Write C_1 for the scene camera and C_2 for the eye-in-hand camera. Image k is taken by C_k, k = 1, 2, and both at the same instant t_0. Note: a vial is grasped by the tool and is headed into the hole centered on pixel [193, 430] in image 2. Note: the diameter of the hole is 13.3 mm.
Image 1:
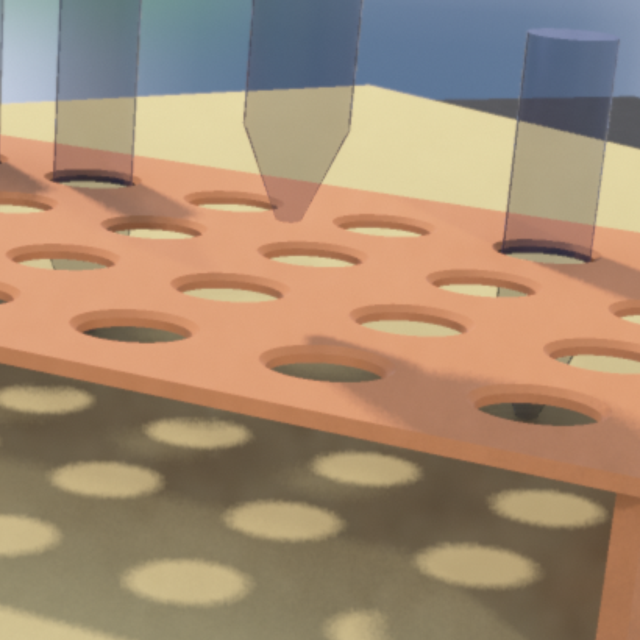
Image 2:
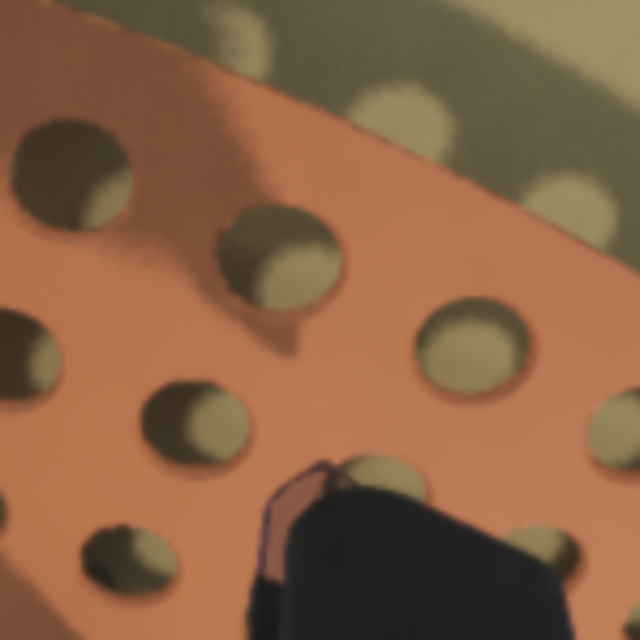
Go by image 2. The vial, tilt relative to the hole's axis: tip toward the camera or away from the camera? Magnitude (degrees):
6° away
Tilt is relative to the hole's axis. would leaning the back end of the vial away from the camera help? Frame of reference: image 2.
yes
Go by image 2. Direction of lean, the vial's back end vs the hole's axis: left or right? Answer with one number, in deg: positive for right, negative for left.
-1
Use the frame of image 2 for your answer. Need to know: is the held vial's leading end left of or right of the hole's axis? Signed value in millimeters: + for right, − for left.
15.1
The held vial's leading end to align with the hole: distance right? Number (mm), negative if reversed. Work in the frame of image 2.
-15.1
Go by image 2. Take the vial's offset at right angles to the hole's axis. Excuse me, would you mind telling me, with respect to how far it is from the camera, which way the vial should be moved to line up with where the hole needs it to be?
Farther from the camera
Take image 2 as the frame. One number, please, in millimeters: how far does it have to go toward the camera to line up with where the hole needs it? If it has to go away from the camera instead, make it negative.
-3.9 mm
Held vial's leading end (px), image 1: (288, 218)
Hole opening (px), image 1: (412, 319)
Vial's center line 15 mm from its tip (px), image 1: (299, 89)
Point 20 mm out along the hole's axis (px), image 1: (429, 148)
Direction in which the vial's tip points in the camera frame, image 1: [-0.05, 0.89, 0.46]
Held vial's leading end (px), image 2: (323, 471)
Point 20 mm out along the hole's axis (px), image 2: (174, 537)
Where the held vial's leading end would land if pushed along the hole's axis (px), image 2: (324, 414)
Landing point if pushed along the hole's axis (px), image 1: (280, 315)
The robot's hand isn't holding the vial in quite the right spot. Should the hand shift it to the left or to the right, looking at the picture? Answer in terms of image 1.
It should shift it to the right.
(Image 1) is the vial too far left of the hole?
yes
